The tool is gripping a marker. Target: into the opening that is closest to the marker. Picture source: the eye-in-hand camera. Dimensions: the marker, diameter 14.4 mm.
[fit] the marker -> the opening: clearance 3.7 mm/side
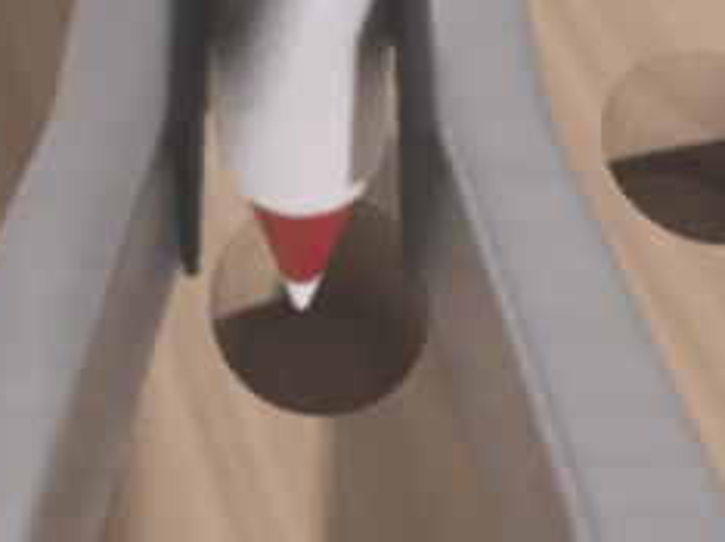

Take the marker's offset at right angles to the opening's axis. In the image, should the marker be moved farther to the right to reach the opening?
Yes
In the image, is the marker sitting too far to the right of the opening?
No
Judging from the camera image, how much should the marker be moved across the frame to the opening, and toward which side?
1.9 mm toward the right
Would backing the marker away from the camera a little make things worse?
No
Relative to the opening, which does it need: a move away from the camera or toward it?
away
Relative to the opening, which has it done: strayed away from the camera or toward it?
toward
